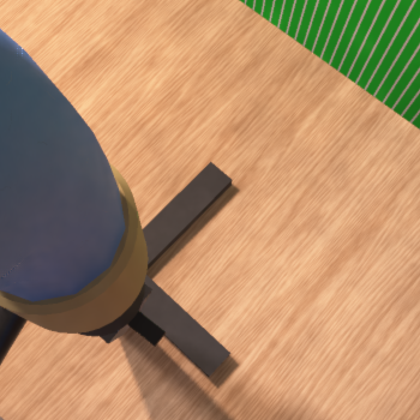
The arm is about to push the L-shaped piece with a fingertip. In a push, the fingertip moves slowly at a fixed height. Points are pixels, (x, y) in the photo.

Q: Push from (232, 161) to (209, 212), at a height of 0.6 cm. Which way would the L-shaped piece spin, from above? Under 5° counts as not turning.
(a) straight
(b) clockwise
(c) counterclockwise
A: a
